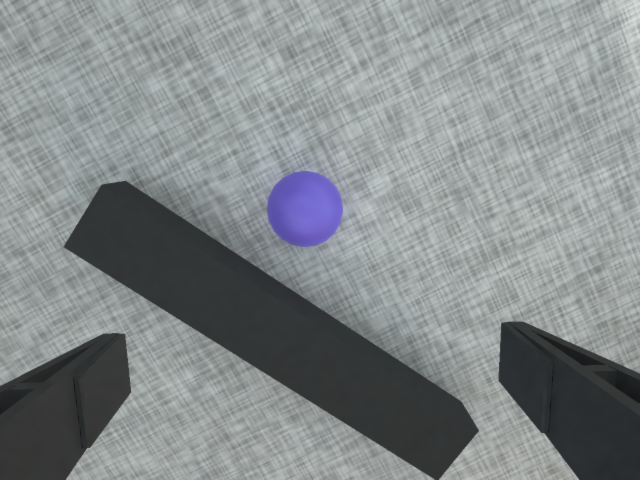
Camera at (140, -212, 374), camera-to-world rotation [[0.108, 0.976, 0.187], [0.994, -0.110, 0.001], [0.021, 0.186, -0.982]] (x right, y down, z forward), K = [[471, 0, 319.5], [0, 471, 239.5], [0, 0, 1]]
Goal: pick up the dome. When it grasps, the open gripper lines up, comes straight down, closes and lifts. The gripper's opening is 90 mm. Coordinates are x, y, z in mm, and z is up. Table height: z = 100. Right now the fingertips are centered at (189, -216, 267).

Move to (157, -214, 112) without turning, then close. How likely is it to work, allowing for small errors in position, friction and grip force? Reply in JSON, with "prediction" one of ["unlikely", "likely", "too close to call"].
{"prediction": "too close to call"}

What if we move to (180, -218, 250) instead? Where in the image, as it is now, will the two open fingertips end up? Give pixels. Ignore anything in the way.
(140, 305) and (468, 296)

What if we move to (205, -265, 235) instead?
(20, 384) and (307, 375)

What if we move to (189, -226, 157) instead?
(196, 261) and (387, 256)
